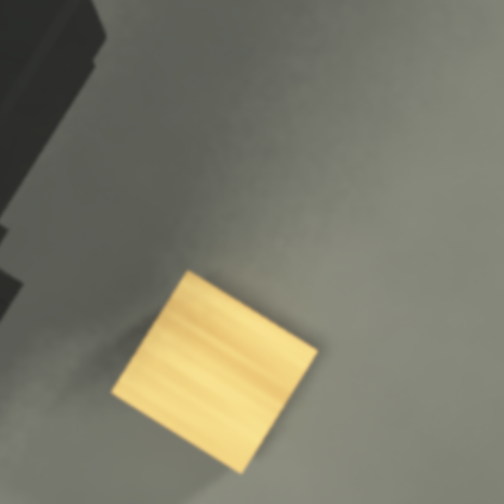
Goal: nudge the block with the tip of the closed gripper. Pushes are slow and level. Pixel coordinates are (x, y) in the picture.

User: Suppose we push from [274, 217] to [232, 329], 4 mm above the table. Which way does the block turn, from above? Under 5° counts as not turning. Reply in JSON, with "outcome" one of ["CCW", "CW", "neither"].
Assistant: {"outcome": "neither"}
